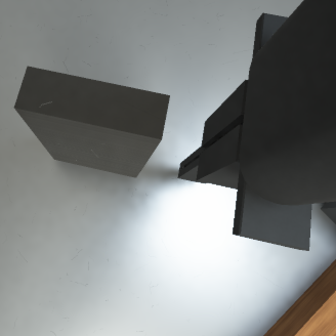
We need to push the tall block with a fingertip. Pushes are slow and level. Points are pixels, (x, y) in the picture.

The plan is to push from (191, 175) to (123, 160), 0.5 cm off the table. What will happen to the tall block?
It slides along with almost no turn.
